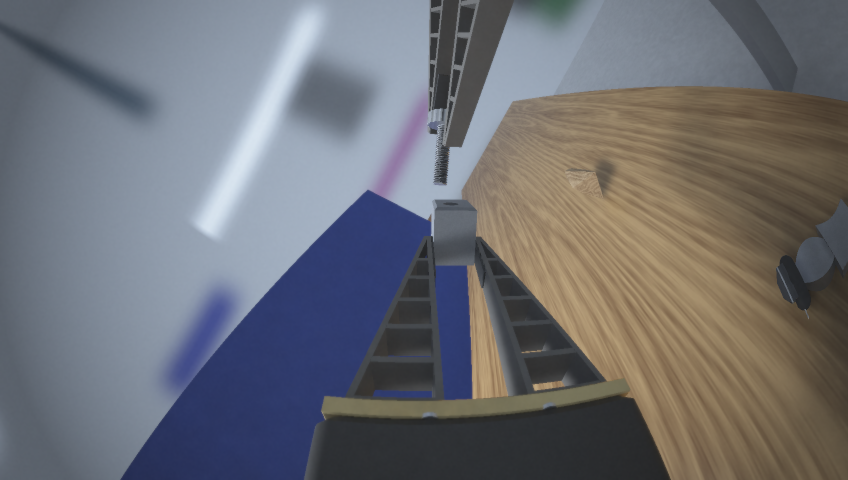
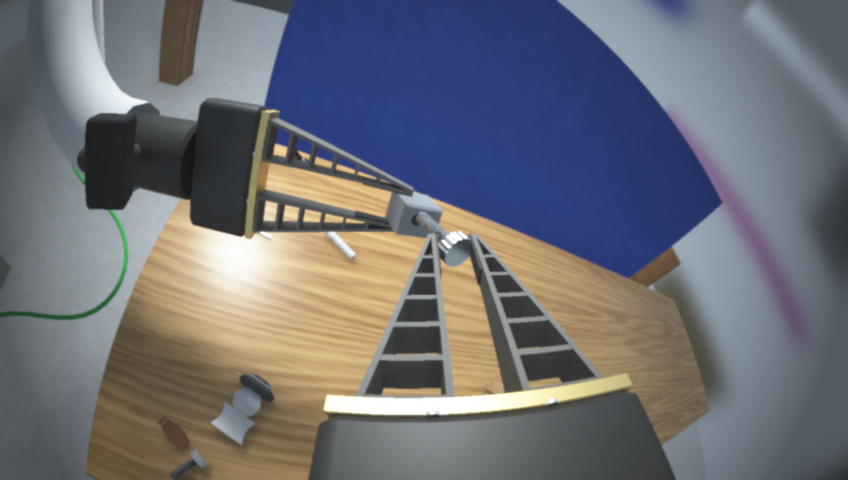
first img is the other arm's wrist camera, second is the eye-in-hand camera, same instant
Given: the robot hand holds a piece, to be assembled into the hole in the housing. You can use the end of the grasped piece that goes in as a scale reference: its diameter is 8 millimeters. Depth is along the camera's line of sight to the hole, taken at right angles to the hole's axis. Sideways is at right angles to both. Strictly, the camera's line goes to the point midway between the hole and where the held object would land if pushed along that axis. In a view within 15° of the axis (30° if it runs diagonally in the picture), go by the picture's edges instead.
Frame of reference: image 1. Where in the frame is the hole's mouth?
(450, 203)
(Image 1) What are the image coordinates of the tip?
(440, 184)
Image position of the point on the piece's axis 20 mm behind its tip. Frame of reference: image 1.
(442, 148)
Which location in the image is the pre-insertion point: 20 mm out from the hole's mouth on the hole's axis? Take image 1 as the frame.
(451, 168)
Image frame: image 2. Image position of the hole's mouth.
(417, 220)
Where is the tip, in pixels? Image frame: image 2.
(421, 216)
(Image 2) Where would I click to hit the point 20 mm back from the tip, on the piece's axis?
(438, 233)
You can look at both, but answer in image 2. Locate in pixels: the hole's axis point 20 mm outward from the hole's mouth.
(428, 233)
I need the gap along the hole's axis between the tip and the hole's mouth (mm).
11.2
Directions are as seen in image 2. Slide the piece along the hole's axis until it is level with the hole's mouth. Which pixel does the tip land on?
(415, 210)
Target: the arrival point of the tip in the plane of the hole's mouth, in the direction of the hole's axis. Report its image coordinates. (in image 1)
(439, 204)
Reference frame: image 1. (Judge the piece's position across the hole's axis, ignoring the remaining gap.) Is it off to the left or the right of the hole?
left
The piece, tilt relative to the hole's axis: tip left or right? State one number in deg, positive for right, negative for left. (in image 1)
-3
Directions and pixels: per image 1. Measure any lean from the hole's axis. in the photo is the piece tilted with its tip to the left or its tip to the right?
left
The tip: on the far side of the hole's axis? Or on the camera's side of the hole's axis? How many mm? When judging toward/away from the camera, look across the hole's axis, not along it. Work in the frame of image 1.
4.0 mm to the camera's side
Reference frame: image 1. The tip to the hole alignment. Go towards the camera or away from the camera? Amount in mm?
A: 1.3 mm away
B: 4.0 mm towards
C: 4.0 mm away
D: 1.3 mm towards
C
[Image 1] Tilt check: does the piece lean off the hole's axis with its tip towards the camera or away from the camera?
towards
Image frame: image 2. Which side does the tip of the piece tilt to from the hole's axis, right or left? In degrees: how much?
4 degrees left
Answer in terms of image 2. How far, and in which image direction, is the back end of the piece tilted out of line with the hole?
4° to the right
